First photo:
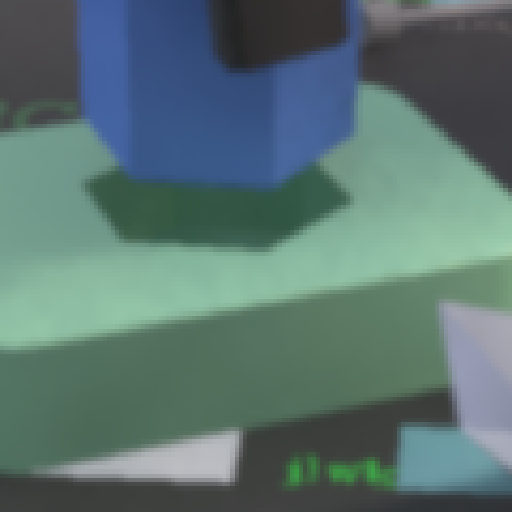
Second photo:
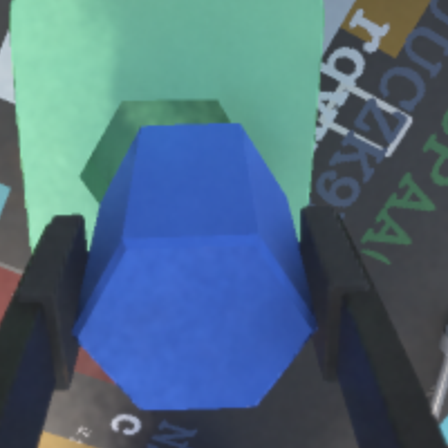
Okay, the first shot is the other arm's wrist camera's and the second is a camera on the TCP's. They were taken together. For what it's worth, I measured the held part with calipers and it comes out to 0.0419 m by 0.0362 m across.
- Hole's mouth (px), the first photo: [216, 192]
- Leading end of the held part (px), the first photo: [218, 132]
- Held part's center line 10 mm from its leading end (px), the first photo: [218, 72]
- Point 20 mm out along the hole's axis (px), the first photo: [214, 69]
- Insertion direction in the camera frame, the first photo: [0.00, 0.87, 0.50]
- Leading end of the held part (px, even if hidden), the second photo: [193, 197]
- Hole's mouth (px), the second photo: [169, 174]
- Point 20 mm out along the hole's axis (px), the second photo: [172, 216]
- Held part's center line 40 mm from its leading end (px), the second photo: [194, 302]
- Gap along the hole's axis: 7 mm
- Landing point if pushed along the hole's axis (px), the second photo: [191, 183]
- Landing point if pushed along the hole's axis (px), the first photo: [219, 176]
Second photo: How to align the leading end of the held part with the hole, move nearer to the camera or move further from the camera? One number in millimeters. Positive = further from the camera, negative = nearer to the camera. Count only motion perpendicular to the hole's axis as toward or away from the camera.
-3
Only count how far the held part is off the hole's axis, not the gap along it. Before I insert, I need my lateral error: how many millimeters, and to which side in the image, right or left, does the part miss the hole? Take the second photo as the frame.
5 mm, right
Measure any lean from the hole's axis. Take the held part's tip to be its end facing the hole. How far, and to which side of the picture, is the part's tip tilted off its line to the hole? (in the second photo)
3° to the right
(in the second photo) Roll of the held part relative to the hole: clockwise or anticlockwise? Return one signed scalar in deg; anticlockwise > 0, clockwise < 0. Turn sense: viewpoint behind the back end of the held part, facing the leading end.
+3
